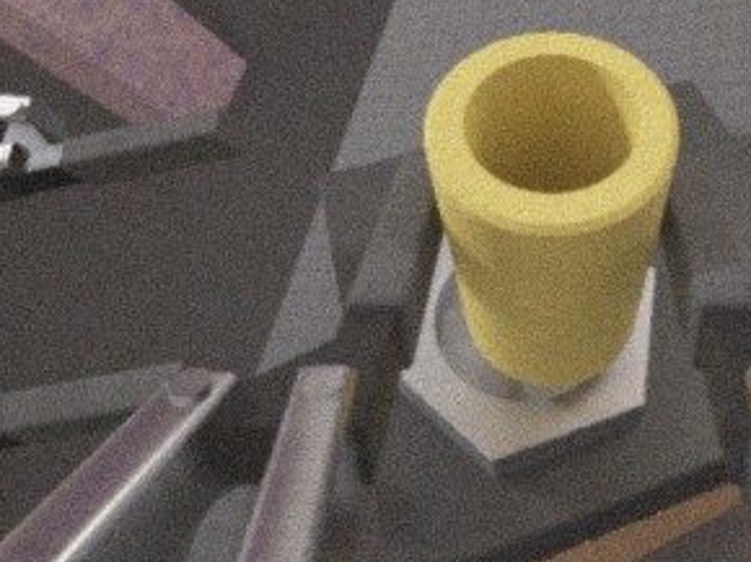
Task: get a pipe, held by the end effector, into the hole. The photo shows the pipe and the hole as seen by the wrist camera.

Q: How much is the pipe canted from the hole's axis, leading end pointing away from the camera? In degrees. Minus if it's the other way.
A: +6

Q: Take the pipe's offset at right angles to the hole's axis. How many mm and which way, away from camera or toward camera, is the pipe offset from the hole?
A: 2.6 mm toward the camera.

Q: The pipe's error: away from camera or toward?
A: Toward the camera.
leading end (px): (551, 299)
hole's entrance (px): (525, 312)
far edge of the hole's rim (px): (524, 237)
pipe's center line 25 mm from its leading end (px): (551, 248)
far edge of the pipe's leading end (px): (548, 224)
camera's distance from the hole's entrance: 17.7 cm
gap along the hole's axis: 9.7 mm
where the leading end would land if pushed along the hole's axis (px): (551, 320)
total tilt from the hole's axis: 6°
